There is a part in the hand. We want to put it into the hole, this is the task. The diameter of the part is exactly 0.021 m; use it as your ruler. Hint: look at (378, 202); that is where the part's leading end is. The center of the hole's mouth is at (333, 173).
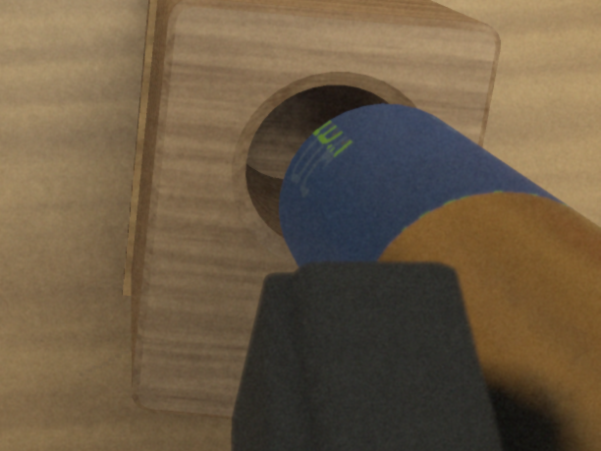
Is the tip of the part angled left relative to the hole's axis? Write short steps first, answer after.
Tip at (378, 202)
50 mm back along its center line: (589, 431)
If it were straight, that would be at (552, 433)
The difference has a component of 36.7 px right
At about 16.51 px/mm, that's 36.7 / 16.51 = 2.2 mm
Its tail end leans asin(2.2 / 50) = 3° that way, so its tip points left
So: yes
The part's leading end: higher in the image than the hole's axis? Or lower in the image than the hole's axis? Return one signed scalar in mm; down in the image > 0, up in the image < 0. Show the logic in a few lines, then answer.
Tip at (378, 202), hole at (333, 173)
Gap along the axis ≈ 24.9 mm
Pushed straight in, it lands at (336, 145)
Its miss has a component of 27.2 px up in the image
Scale that way ≈ 7.72 px/mm
Offset = 27.2 / 7.72 = 3.5 mm
So: -3.5
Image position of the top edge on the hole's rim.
(339, 87)
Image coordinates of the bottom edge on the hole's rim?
(329, 254)
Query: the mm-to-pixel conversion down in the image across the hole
7.7
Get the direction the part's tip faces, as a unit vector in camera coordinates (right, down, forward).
[-0.02, -0.27, 0.96]
